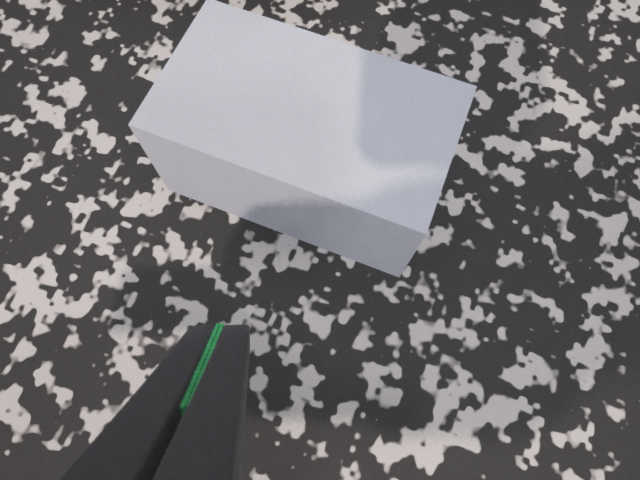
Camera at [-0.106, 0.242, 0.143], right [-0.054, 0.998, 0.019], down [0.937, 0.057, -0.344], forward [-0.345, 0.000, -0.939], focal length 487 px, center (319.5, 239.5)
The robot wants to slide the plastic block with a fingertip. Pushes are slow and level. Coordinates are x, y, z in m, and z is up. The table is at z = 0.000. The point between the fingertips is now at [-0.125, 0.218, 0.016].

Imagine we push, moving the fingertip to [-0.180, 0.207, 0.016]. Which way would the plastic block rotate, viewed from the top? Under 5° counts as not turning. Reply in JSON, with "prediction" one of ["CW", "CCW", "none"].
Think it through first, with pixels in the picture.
The push goes from [221, 333] to [208, 147].
In the picture, it goes mostly up.
The center of mass is at [307, 143]. Projected to the push's height, it's at [307, 148].
The push's line passes left of the center of mass.
Pushing up, left of the center of mass, turns it clockwise.
Answer: {"prediction": "CW"}

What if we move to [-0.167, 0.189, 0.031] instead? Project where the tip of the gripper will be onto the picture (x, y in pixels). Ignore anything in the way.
[118, 154]

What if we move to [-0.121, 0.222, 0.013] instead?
[236, 351]
